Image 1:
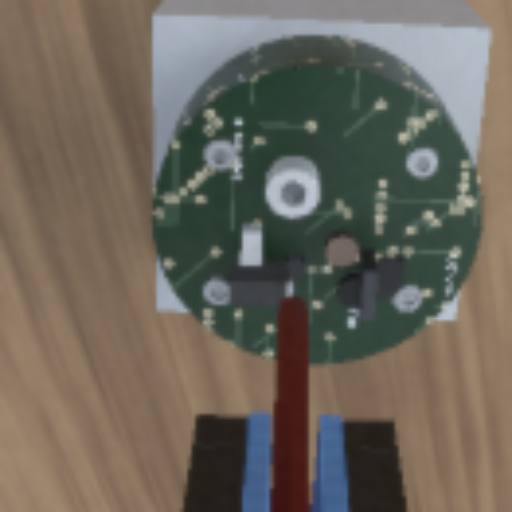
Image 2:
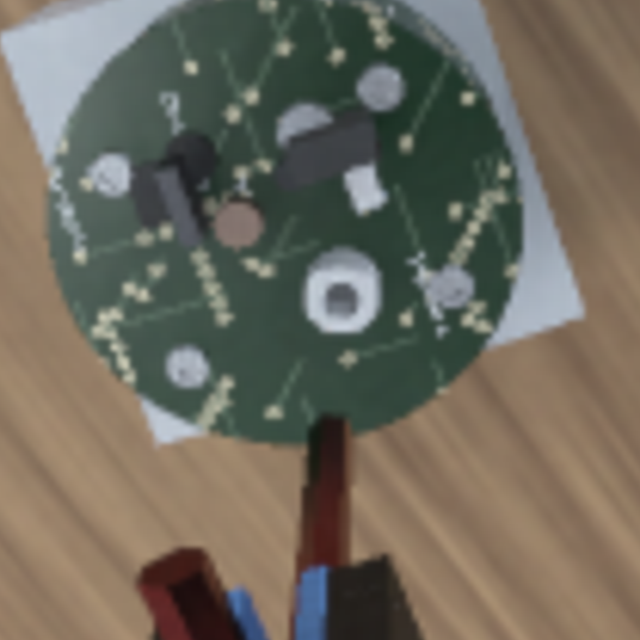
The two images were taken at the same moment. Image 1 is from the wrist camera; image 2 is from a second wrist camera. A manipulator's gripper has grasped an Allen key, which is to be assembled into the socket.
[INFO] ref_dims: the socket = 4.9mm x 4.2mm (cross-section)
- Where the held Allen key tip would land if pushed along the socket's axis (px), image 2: (341,300)
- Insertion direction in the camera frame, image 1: [0.02, -0.33, 0.95]
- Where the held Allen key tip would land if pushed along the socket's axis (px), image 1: (292,194)
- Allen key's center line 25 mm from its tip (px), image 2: (323,561)
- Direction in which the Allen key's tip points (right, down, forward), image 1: [0.02, -0.32, 0.95]
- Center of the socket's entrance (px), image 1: (293,194)
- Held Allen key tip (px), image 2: (331,430)

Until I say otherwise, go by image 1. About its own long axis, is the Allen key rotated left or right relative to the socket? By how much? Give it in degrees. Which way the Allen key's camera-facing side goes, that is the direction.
Can't tell exactly from this view: somewhere between 5.0° left and 34.0° right. I'd look again from closer, or from another side.
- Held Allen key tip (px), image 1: (292,307)
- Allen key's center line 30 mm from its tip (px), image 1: (290,457)
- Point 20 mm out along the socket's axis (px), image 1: (293,249)
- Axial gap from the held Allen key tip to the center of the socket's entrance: 0.0367 m
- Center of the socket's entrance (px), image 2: (341,300)
